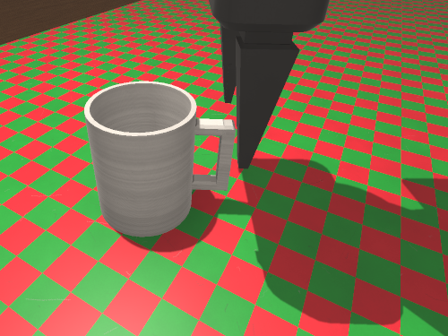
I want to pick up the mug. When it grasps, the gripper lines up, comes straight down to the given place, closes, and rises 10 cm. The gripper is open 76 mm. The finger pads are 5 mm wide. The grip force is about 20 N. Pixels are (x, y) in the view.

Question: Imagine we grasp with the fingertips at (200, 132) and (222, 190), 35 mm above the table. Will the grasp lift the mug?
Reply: Yes.
